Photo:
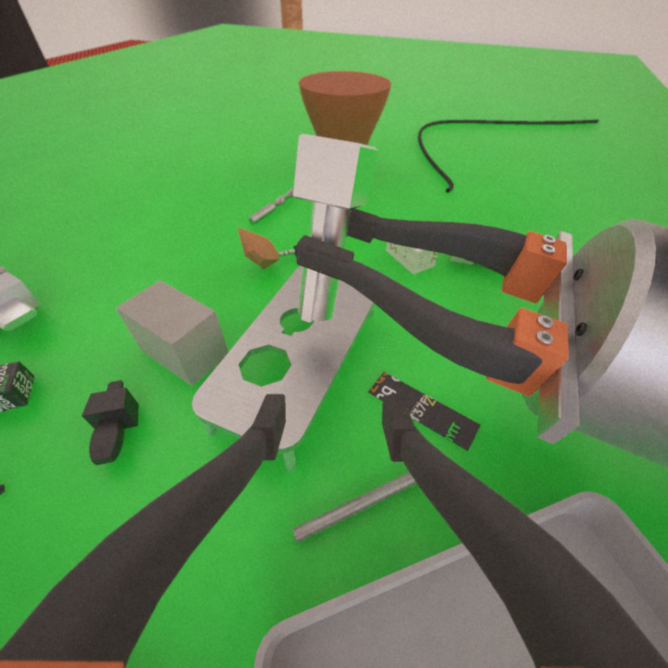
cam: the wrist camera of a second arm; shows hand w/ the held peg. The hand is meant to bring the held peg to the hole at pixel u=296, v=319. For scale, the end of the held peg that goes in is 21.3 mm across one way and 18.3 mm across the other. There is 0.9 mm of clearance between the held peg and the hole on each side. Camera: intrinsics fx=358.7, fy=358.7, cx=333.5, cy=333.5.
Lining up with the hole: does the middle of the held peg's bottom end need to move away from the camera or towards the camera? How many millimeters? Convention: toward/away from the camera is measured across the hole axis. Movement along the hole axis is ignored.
Away, 16.3 mm
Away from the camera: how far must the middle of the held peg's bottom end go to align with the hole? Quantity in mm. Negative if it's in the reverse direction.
16.3
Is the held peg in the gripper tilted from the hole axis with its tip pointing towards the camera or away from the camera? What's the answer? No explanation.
Towards
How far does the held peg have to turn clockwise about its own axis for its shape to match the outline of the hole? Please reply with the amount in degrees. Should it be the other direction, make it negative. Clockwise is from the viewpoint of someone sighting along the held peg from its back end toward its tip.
0
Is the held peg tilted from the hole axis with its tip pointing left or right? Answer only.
Left
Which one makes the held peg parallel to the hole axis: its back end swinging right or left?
Left
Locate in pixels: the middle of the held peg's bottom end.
(315, 312)
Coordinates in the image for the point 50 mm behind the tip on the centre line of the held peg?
(330, 212)
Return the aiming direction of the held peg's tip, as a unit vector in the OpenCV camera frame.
[-0.15, 0.88, 0.46]
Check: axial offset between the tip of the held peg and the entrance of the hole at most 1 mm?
No
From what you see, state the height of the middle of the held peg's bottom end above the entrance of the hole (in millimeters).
20.4 mm
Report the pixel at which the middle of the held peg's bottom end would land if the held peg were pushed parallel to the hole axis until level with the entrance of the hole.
(316, 339)
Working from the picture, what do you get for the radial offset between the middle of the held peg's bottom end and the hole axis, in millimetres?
19.5 mm
